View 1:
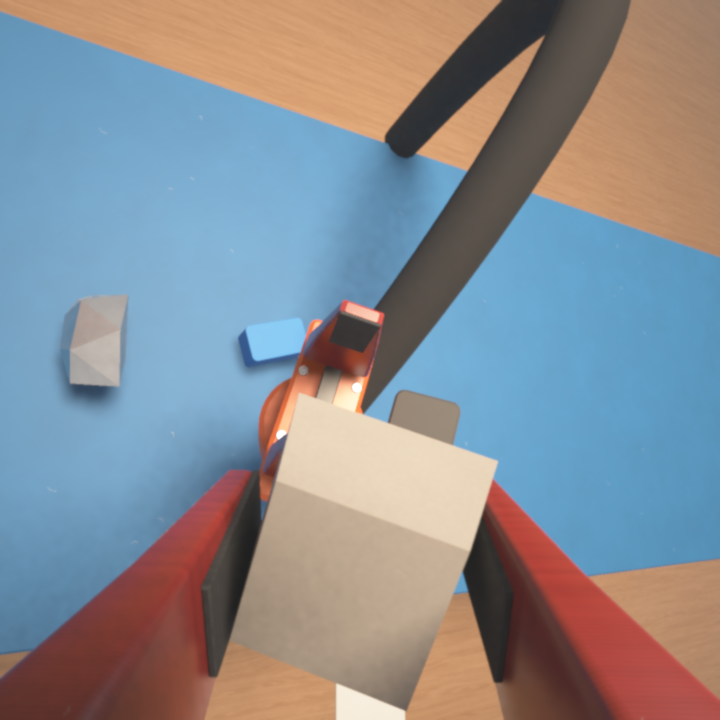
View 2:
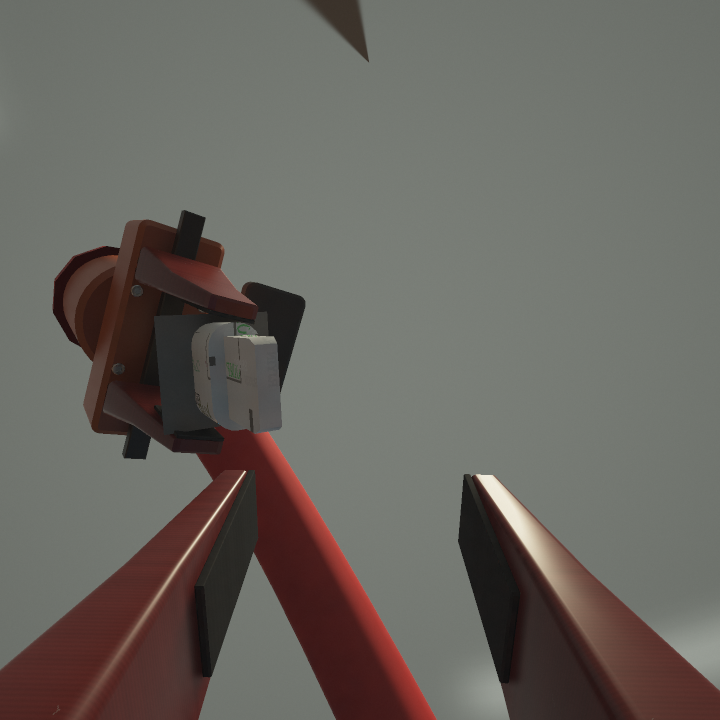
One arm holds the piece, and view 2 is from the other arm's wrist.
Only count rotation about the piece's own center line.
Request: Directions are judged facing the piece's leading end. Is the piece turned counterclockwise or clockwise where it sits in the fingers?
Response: Counterclockwise
